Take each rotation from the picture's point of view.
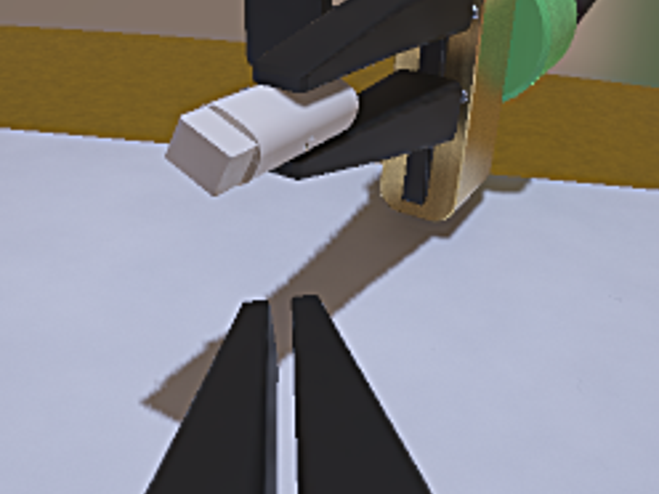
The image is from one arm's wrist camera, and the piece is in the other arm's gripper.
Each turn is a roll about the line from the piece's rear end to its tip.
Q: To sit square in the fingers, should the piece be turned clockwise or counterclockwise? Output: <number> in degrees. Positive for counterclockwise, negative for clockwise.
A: 22
